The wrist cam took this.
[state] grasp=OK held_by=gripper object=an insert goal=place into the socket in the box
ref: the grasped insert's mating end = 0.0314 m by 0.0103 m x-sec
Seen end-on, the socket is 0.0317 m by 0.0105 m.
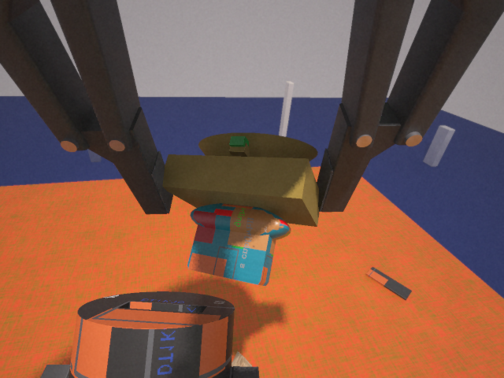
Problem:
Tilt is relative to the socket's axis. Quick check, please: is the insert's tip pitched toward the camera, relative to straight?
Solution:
Yes

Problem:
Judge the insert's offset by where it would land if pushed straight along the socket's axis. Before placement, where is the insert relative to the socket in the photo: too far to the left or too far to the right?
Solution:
It's too far to the right.

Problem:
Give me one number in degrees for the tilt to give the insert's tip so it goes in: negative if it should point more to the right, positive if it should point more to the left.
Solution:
-10°

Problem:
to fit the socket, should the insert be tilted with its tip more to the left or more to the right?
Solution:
right

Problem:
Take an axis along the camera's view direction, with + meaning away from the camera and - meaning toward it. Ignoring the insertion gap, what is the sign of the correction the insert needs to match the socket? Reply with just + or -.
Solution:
+

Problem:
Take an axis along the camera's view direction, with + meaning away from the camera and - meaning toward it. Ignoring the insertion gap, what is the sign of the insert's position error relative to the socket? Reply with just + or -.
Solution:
-
